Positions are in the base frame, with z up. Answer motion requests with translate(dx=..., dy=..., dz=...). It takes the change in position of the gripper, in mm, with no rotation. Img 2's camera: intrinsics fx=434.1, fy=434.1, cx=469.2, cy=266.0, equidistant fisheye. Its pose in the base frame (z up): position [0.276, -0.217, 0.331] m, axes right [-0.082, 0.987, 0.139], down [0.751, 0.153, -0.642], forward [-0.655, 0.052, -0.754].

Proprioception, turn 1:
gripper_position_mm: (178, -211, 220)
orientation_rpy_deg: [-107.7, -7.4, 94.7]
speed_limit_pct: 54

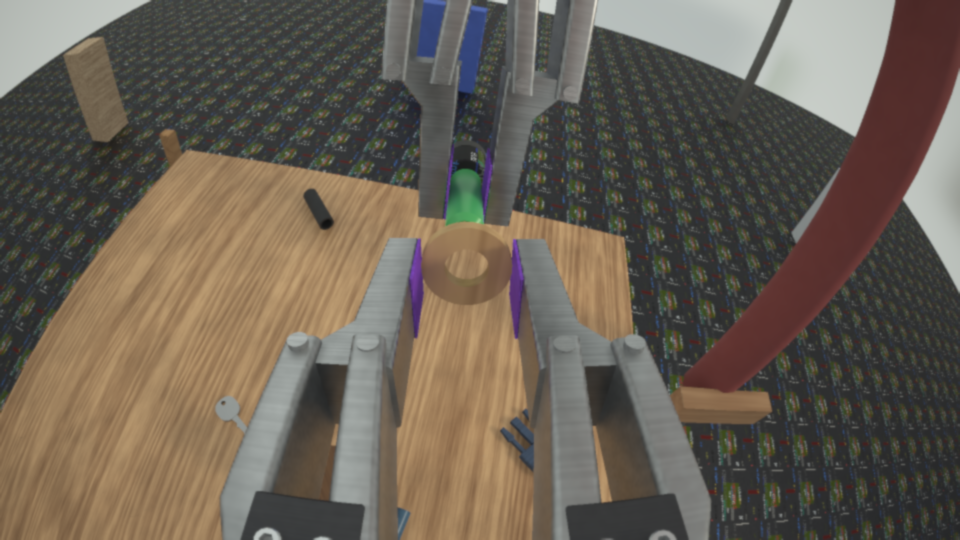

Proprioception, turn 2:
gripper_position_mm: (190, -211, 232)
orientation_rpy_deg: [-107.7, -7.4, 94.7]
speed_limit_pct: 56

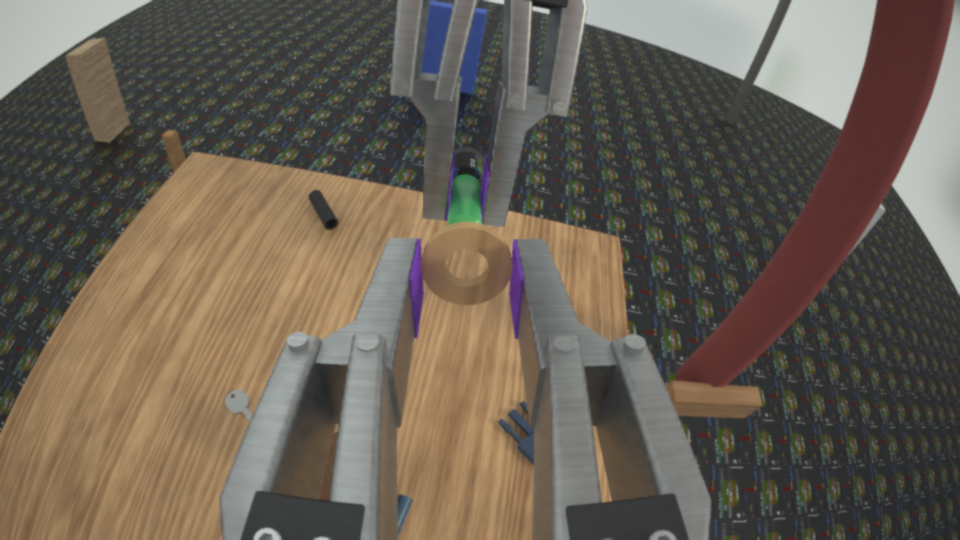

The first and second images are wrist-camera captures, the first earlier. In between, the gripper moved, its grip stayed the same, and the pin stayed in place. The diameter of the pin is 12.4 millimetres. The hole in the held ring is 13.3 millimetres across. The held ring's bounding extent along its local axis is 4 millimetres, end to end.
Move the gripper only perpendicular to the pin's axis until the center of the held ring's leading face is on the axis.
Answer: translate(dx=1, dy=-1, dz=-2)
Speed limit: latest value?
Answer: 56%
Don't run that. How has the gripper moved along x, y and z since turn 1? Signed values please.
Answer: (12, 0, 12)
